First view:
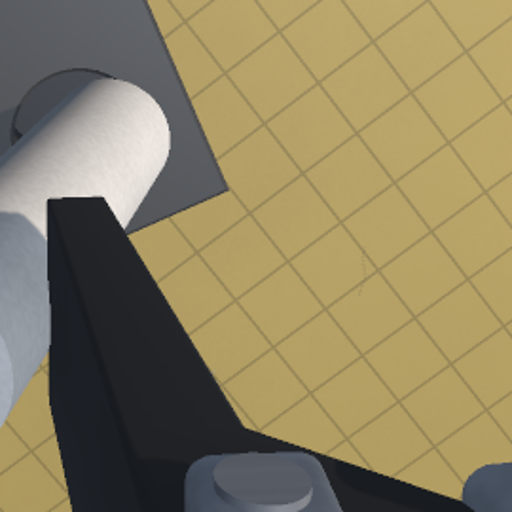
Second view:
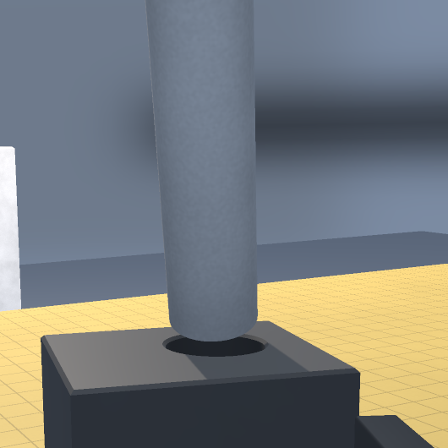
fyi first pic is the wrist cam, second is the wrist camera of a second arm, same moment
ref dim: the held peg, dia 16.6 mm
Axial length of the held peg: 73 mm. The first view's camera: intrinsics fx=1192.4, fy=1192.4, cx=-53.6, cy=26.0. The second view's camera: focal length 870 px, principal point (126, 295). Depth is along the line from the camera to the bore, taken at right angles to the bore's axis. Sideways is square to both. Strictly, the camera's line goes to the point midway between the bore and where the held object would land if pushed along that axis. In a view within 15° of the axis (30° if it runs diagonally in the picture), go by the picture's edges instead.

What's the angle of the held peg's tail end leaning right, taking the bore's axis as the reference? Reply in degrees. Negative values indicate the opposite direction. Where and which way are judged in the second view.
-2
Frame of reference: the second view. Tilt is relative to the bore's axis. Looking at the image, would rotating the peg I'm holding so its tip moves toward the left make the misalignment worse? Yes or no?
No
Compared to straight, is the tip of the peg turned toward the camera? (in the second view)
No
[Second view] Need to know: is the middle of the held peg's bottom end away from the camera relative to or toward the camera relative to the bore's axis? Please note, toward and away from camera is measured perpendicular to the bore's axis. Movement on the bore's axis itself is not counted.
Away
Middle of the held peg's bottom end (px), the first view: (110, 136)
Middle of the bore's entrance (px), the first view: (78, 134)
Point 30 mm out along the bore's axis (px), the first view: (110, 202)
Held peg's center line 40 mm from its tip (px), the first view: (30, 233)
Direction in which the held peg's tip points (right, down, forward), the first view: [0.35, -0.18, 0.92]
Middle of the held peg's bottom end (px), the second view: (213, 316)
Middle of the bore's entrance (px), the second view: (215, 343)
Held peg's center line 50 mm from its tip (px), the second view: (201, 53)
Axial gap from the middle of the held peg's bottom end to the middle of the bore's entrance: 4.3 mm
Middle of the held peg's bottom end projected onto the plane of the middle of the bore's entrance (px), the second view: (213, 338)
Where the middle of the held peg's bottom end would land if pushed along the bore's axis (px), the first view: (106, 128)
